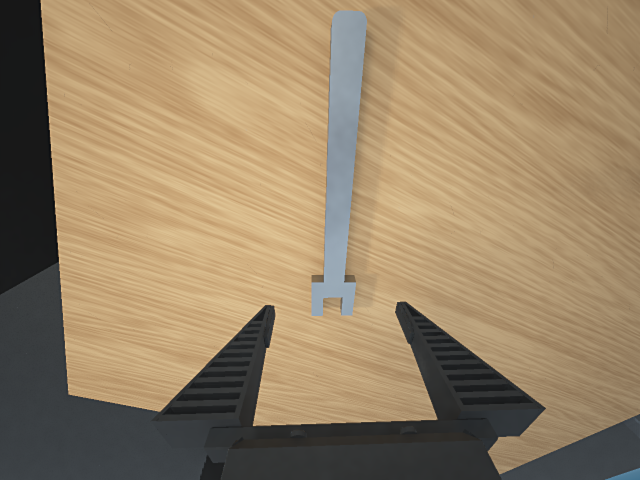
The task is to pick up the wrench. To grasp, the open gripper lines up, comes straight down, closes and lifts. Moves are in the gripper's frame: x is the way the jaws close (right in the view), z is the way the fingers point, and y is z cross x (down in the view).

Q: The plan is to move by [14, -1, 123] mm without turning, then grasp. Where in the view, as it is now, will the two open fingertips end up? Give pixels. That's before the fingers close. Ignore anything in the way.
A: [306, 221] and [372, 219]

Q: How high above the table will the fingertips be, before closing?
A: 6 mm

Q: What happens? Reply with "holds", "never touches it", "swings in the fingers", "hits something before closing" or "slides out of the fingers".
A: holds
